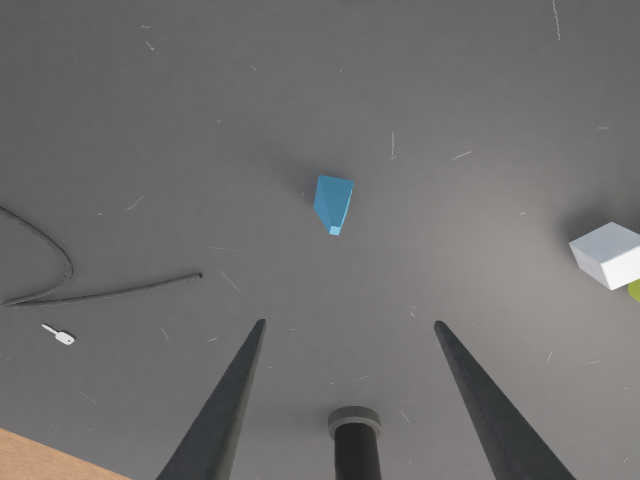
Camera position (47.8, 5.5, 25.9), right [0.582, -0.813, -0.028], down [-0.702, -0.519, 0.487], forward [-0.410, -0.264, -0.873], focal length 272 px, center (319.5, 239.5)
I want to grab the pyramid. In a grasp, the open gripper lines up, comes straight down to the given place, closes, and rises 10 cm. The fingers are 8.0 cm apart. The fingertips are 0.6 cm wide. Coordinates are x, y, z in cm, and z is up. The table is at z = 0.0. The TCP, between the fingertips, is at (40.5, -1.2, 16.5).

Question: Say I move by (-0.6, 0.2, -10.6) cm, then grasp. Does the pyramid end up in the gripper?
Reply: No

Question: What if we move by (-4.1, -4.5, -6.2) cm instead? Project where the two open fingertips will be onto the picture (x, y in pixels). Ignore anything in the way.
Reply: (305, 318) and (408, 319)

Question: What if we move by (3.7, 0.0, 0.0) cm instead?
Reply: (310, 272) and (502, 272)

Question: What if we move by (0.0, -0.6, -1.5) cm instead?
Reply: (282, 306) and (434, 308)

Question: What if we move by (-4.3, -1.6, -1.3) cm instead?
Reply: (258, 358) and (391, 360)
